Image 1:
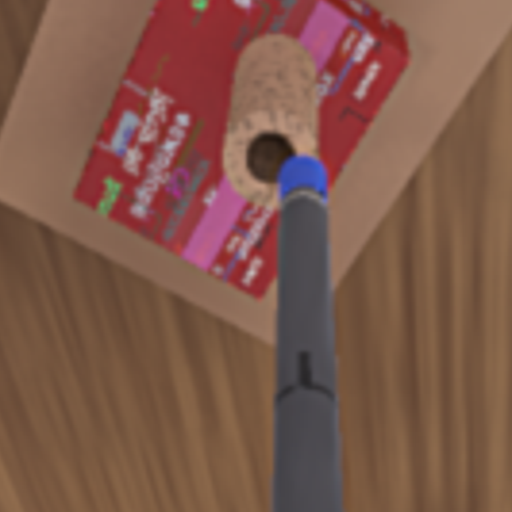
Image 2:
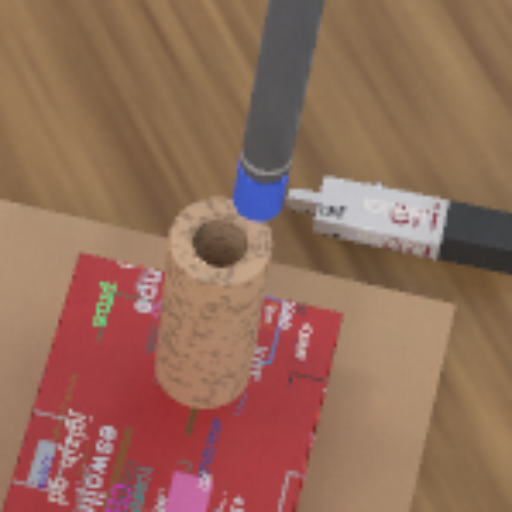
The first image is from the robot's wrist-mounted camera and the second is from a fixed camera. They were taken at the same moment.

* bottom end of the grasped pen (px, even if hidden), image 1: [303, 177]
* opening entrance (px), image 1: [270, 160]
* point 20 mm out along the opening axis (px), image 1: [267, 206]
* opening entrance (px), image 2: [220, 241]
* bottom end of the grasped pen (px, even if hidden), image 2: [257, 203]
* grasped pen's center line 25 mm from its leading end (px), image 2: [272, 124]
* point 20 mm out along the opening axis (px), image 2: [229, 178]
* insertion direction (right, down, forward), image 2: [0.00, 0.49, 0.87]
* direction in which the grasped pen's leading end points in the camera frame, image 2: [-0.02, 0.47, 0.88]
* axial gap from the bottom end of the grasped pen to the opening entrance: 8.9 mm
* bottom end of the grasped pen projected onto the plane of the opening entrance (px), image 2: [252, 230]
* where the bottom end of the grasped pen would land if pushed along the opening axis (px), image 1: [303, 157]
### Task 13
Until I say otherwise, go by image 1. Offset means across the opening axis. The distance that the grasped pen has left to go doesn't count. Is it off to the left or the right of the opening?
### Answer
right
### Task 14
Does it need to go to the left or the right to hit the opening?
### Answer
left
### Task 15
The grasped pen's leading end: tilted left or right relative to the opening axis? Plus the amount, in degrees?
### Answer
left, 0.7°
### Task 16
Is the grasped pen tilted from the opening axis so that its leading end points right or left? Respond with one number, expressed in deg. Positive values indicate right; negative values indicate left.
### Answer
-0.7
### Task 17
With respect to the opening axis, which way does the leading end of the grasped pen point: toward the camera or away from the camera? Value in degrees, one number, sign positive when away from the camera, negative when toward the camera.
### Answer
-1.2
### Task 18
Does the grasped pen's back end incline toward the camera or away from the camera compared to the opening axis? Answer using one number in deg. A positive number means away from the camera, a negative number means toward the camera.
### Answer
1.2
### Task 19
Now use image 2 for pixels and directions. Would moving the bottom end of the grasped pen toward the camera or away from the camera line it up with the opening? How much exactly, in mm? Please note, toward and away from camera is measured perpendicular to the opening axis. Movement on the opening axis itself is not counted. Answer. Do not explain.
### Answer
toward, 3.2 mm
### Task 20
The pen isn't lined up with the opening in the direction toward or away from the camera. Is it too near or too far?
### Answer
Too far
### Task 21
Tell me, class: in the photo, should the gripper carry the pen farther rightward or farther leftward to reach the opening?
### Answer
It should carry it farther leftward.
